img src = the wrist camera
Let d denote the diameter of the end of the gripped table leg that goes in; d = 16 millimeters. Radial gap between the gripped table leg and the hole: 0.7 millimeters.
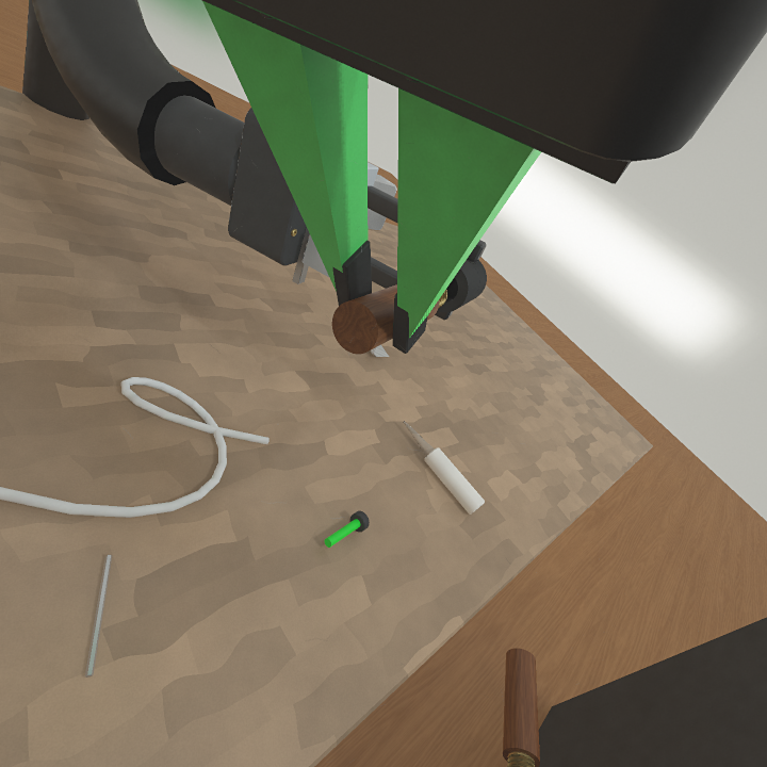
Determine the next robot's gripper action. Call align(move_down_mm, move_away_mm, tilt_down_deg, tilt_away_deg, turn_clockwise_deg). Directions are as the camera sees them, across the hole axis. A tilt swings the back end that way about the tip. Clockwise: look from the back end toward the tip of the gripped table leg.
align(-0.9, 2.1, 0, 1, 0)
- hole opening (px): (443, 287)
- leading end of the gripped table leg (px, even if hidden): (434, 293)
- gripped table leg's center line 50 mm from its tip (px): (392, 311)
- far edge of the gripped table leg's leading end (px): (422, 298)
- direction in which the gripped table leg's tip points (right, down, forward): [0.47, -0.33, 0.82]
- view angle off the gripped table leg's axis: 23°
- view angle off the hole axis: 23°
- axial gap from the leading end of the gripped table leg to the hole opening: 19.9 mm
